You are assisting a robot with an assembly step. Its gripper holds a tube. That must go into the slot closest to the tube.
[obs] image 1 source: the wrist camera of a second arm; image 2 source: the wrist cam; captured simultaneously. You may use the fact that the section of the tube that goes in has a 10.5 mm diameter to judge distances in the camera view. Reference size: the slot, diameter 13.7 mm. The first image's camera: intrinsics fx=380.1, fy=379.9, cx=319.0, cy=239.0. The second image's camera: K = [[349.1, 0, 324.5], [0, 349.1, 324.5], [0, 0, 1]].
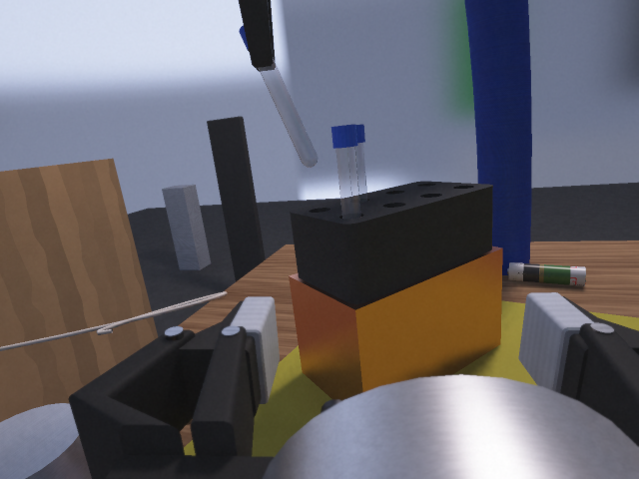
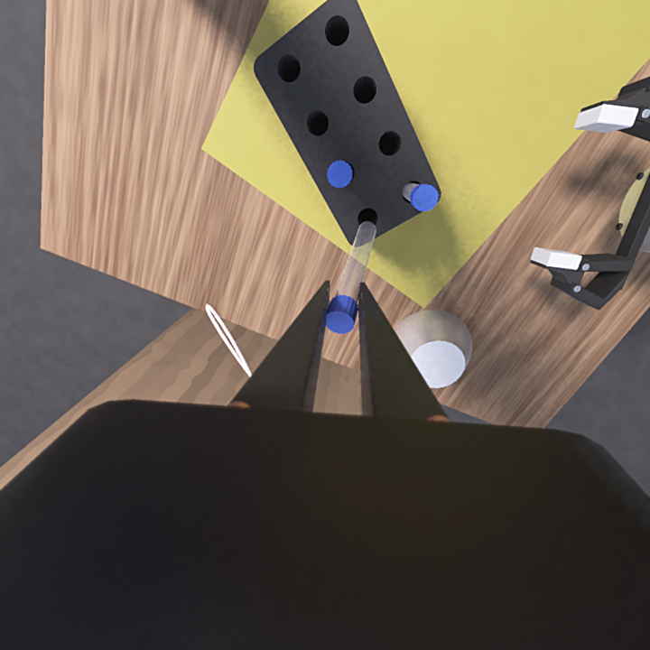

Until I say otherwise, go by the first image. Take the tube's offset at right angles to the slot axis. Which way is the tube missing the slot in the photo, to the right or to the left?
It's missing it to the left.

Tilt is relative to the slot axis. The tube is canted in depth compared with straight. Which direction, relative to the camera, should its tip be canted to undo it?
Away from the camera

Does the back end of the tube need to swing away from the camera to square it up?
No

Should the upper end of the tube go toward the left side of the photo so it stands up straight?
No
